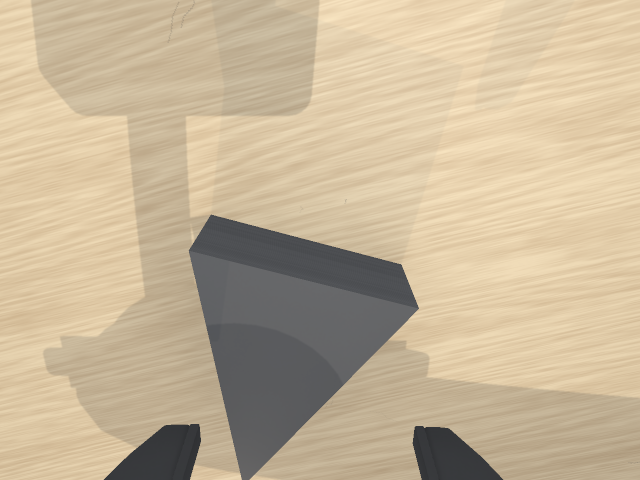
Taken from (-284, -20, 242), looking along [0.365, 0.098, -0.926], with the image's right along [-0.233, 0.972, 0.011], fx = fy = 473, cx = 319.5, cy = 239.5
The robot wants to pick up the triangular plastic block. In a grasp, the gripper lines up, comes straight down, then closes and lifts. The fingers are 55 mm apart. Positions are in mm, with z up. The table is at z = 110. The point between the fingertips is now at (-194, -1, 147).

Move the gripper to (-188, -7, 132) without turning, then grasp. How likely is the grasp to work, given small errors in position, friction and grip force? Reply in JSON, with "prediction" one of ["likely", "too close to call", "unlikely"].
{"prediction": "likely"}

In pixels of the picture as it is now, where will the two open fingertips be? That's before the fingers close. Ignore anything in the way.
(187, 402) and (375, 404)

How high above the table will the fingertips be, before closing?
22 mm
